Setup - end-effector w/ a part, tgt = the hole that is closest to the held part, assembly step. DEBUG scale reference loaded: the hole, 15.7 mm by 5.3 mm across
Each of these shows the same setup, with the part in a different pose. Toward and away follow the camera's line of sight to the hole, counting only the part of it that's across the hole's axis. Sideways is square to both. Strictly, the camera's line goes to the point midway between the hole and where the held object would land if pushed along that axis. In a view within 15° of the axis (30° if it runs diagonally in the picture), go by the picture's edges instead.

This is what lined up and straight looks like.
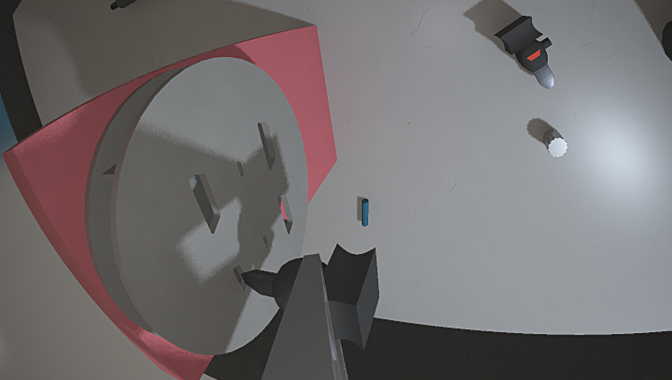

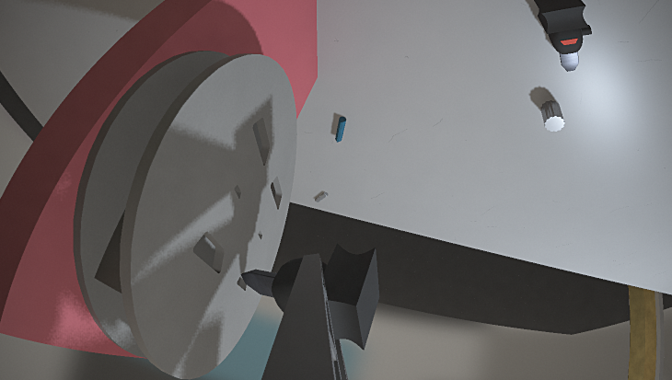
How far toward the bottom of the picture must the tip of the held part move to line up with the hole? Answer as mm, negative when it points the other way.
+2
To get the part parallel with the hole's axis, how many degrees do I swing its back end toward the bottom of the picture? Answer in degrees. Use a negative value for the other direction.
+4
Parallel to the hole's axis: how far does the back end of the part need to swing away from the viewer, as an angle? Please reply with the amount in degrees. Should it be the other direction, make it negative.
+16
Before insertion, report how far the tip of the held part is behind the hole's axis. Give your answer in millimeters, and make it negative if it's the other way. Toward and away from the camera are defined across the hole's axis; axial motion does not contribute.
-4
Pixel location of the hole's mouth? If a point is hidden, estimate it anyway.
[243, 282]
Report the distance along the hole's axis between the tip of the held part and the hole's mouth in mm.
1 mm

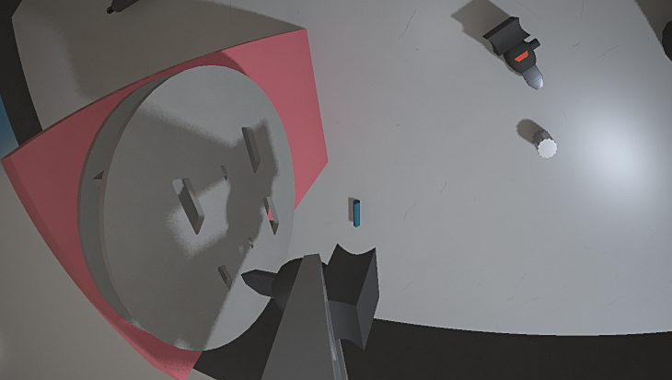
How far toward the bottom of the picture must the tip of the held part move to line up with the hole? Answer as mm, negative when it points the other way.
+1
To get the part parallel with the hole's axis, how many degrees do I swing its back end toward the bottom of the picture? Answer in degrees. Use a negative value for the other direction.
0
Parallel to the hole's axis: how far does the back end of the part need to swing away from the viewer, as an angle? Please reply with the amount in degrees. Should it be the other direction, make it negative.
0
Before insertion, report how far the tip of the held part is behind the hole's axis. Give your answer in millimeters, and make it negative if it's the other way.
-1
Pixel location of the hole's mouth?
[226, 276]
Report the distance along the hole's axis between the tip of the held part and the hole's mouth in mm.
12 mm

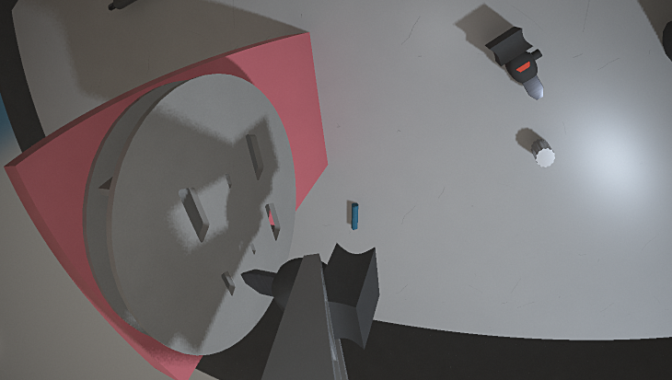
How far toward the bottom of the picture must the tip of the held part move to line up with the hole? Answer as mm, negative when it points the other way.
+4
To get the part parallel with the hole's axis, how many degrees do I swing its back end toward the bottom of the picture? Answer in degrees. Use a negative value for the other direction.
+1
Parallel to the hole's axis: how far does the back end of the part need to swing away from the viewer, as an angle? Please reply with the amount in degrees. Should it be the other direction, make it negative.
+1
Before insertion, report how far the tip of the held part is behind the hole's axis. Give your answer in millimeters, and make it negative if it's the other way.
-5
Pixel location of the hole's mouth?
[229, 282]
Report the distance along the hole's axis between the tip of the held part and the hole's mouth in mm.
11 mm
